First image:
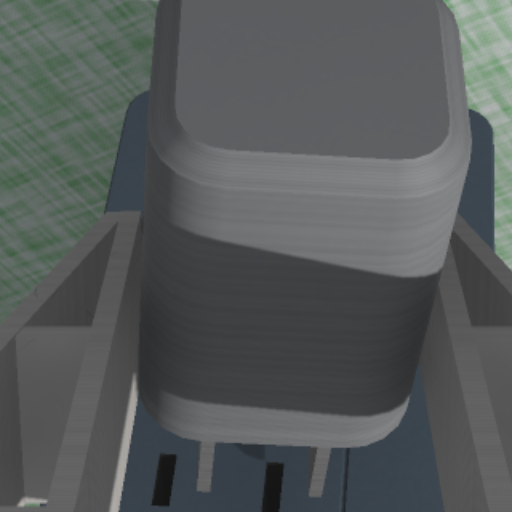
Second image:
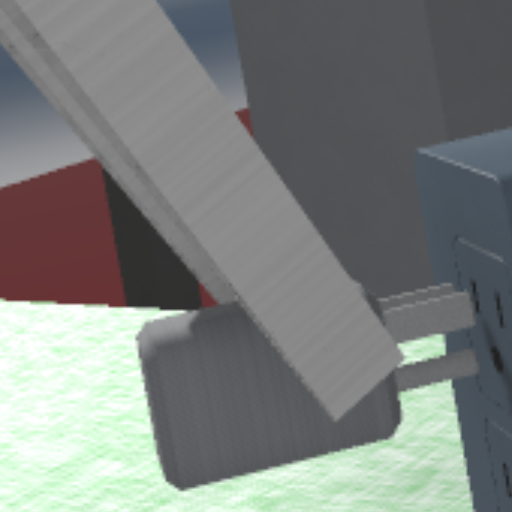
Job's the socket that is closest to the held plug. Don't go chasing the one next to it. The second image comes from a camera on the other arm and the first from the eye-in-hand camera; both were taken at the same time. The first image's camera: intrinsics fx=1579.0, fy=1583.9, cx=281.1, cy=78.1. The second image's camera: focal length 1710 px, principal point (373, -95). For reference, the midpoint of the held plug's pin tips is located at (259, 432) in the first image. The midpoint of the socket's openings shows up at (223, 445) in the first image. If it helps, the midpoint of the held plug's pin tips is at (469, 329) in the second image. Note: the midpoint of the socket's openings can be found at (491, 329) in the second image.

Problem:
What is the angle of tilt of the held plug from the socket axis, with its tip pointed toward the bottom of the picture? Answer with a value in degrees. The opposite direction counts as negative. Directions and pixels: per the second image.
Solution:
+1

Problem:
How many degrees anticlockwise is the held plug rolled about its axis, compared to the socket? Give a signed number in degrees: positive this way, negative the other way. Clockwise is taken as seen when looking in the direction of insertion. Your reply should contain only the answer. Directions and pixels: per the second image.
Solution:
+5

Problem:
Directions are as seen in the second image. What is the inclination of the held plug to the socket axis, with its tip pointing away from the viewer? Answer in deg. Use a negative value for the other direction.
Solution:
-5

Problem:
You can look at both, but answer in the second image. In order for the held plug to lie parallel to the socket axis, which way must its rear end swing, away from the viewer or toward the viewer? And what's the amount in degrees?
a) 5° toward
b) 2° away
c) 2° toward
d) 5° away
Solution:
a

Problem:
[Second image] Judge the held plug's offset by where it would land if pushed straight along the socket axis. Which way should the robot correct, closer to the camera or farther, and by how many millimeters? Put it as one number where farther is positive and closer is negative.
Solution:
-4.2 mm

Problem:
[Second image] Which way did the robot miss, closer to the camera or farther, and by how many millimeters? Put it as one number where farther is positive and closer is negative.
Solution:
+4.2 mm
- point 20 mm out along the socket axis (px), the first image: (218, 346)
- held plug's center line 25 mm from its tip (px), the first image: (277, 304)
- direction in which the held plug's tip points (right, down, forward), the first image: [-0.09, 0.70, 0.71]
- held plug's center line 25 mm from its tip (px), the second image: (343, 360)
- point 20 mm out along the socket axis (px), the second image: (393, 355)
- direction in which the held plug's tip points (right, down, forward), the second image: [0.96, -0.18, 0.21]
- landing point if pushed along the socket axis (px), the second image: (484, 326)
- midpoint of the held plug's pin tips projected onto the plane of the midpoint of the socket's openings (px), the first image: (260, 446)

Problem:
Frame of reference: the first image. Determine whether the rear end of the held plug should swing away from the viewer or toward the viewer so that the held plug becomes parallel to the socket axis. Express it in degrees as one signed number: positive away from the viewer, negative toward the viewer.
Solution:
0
